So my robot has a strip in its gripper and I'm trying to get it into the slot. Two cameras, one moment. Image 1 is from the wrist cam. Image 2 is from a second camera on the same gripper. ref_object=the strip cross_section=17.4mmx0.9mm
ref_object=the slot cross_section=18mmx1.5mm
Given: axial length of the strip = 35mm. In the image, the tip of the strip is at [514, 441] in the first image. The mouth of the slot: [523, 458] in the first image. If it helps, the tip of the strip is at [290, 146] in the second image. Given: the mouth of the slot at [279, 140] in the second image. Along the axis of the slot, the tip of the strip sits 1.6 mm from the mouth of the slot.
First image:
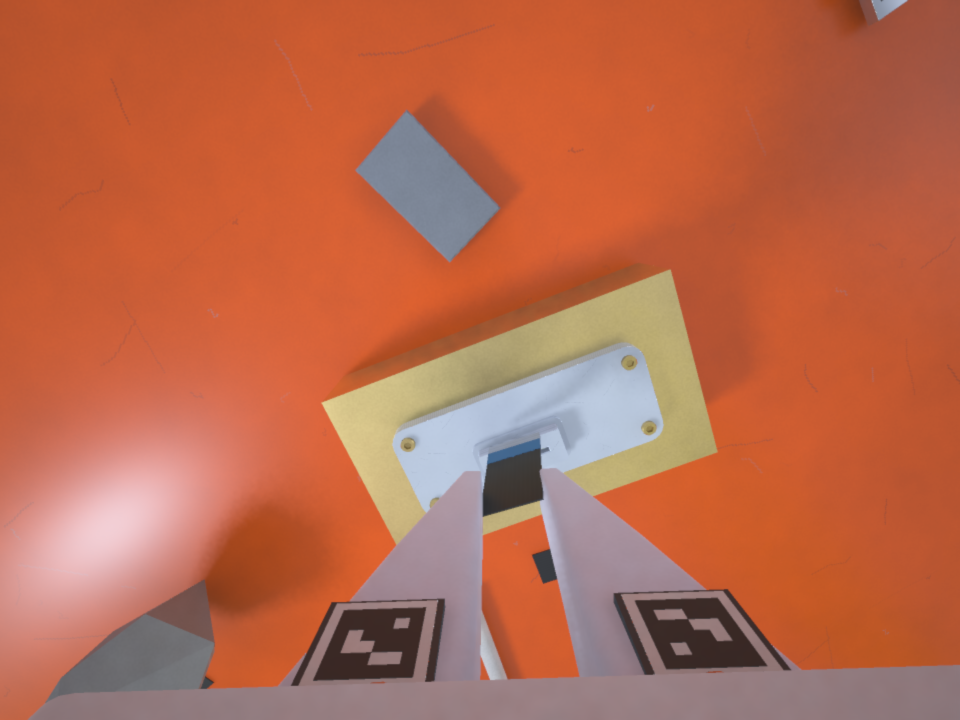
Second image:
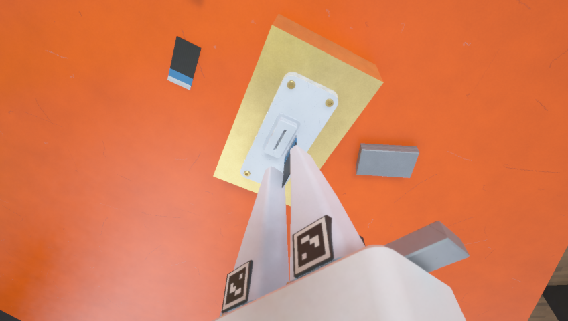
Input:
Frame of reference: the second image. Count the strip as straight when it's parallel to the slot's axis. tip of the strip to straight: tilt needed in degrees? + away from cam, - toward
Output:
-8°

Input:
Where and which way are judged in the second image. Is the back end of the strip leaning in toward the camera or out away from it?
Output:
toward

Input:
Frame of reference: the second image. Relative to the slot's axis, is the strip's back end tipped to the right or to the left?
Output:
Right

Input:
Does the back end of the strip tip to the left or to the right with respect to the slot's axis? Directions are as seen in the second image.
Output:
Right

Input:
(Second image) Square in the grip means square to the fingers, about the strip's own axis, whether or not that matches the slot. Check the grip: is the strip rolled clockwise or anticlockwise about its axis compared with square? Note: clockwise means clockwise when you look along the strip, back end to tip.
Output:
Anticlockwise

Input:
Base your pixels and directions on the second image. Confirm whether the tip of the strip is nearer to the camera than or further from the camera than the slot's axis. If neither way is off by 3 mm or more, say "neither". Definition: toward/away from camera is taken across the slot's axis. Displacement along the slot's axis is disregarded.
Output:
neither

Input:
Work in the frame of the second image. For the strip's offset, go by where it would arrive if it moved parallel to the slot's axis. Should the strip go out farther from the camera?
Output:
No
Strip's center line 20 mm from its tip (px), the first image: [512, 475]
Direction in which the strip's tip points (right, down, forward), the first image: [0.08, -0.34, 0.94]
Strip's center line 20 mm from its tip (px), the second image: [289, 162]
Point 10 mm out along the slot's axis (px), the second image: [277, 149]
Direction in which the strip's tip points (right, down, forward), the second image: [0.06, -0.52, 0.85]
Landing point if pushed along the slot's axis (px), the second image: [291, 144]
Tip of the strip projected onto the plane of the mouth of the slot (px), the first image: [513, 438]

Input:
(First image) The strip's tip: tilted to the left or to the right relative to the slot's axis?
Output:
Right

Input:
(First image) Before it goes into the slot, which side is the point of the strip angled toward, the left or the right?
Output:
It's angled toward the right.
